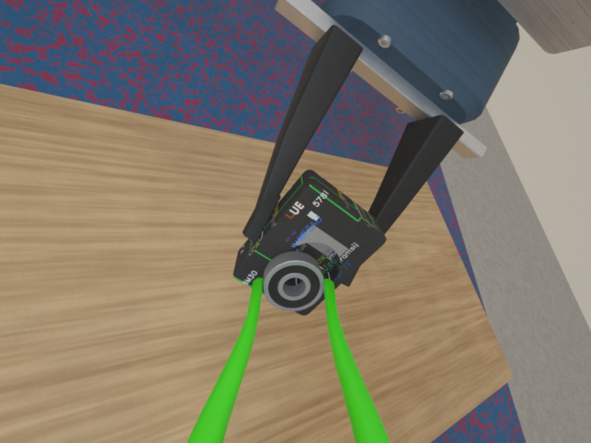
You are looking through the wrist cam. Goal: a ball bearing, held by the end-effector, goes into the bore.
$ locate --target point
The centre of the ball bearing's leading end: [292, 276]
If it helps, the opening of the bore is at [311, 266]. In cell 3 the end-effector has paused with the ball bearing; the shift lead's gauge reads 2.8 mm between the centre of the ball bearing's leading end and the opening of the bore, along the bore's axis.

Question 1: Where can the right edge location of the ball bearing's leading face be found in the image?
[321, 273]

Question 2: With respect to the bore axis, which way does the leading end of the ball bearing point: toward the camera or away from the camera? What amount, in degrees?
away, 4 degrees

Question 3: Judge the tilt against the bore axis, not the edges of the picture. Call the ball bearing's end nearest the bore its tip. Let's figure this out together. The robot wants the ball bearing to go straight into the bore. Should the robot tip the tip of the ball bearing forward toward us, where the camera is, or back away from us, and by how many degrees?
Forward toward us, 4 degrees.

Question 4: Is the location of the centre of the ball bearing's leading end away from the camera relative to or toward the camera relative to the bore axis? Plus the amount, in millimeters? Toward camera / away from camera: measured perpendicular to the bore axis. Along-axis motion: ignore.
away, 1.9 mm

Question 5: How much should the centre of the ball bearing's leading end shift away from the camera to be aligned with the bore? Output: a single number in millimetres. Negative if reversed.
-1.9

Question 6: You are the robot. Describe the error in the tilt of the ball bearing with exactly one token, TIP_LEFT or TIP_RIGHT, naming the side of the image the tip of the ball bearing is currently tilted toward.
TIP_LEFT

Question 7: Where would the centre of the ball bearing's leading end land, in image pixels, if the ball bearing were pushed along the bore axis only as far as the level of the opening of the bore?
[292, 272]

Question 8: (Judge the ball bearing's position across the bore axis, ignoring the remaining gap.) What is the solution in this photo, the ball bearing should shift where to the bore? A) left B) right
B

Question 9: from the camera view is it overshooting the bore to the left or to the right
to the left

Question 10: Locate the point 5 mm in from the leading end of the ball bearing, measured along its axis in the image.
[293, 284]
